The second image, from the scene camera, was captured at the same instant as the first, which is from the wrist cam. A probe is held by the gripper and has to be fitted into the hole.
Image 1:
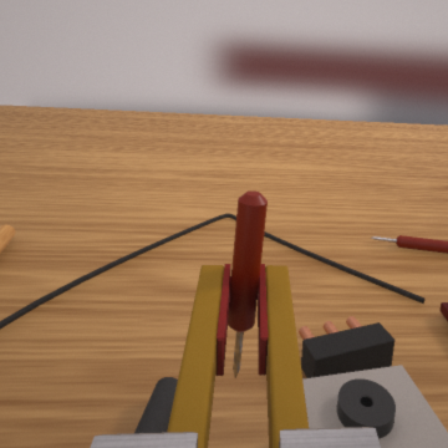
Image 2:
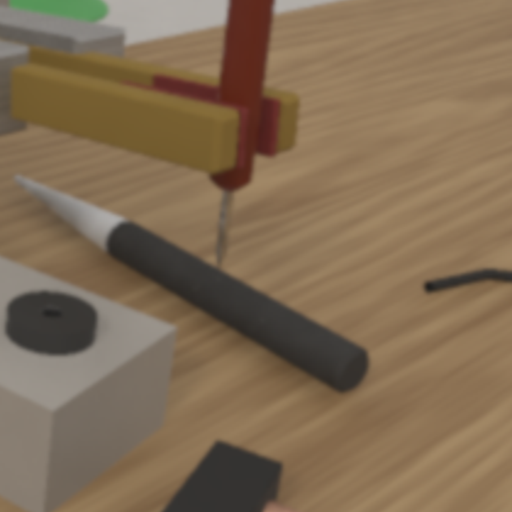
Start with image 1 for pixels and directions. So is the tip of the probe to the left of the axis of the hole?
yes
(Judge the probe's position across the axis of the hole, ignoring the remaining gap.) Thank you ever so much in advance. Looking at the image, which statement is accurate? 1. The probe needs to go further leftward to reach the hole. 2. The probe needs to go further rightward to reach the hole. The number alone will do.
2
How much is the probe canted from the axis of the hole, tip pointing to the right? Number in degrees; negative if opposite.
-3
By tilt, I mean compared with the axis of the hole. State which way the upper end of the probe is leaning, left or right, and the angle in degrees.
Right, 3 degrees
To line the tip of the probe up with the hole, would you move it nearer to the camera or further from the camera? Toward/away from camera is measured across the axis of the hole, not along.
nearer
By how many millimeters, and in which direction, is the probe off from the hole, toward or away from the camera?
0.9 mm away from the camera
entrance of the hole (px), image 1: [366, 401]
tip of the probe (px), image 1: [235, 378]
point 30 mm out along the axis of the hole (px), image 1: [377, 312]
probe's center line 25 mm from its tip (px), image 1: [242, 306]
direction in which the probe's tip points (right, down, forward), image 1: [-0.11, 0.97, 0.20]
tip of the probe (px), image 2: [219, 267]
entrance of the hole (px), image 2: [52, 311]
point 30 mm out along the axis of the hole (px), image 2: [65, 161]
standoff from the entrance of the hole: 1.3 mm
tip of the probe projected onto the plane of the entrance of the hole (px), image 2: [218, 273]
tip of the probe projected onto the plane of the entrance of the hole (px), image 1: [235, 381]
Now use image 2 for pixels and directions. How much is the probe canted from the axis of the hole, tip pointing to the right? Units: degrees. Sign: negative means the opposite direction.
+2
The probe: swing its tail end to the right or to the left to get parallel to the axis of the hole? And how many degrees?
2° right
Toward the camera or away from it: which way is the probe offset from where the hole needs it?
Away
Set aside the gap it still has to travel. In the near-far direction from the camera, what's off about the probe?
It's too far from the camera.
